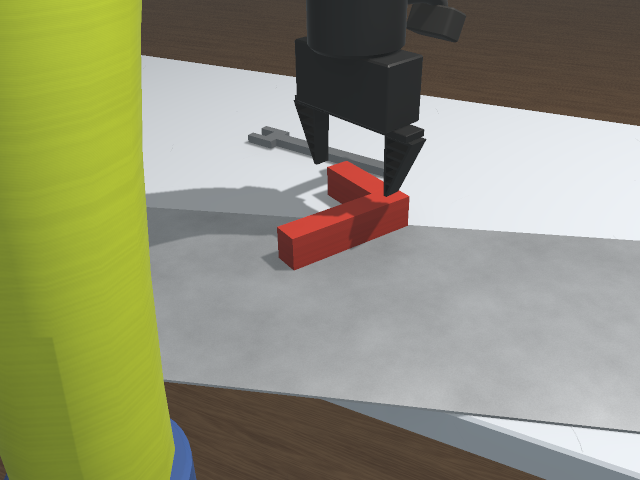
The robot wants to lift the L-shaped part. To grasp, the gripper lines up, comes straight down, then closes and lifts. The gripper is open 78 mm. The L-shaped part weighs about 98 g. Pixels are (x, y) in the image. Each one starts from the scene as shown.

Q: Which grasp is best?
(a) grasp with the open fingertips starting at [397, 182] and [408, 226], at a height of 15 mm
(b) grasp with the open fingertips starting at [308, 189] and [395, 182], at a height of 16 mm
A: (b)

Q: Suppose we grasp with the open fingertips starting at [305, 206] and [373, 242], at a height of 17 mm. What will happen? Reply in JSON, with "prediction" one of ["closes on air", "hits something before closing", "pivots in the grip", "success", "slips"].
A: {"prediction": "success"}

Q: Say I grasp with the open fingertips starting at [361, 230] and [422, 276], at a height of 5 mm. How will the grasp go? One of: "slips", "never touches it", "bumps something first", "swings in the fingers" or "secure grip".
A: bumps something first
